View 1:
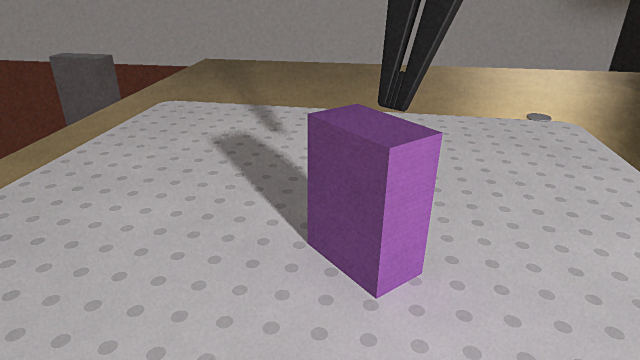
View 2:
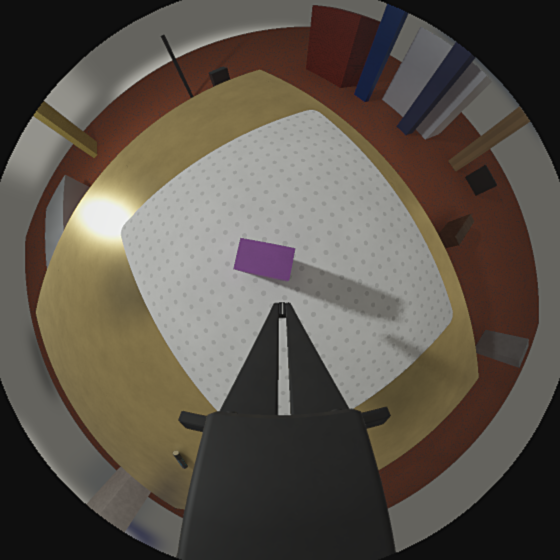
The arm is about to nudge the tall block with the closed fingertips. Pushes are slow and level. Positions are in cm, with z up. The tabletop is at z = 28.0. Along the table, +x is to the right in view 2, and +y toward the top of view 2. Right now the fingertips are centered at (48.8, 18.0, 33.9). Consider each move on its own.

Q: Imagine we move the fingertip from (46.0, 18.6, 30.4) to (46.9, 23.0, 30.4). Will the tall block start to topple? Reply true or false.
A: false

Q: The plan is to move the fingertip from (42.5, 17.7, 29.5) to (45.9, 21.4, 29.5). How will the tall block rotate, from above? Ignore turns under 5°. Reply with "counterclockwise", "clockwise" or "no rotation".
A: clockwise

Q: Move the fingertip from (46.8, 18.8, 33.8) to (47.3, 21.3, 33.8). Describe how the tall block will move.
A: It starts to tip over.

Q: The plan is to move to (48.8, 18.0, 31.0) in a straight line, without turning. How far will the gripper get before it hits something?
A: All the way

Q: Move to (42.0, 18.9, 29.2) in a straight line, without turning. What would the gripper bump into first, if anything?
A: Nothing

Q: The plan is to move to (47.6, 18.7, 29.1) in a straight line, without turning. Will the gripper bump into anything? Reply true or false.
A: false
